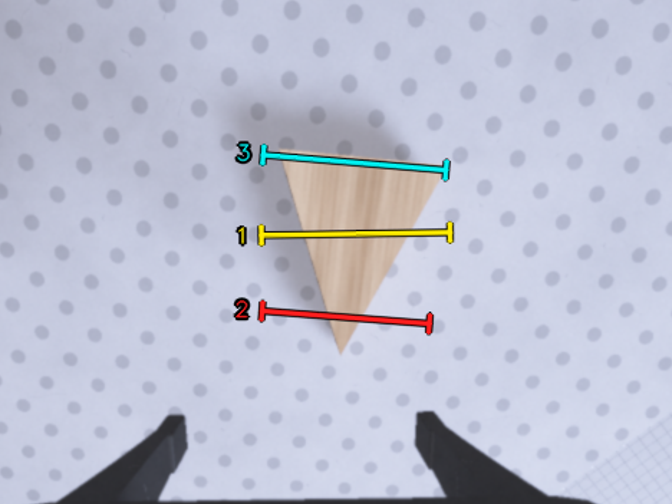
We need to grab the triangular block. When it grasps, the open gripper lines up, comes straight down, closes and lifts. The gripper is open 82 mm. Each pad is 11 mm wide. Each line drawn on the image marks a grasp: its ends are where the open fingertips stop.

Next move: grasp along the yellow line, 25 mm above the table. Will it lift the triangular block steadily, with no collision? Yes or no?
Yes
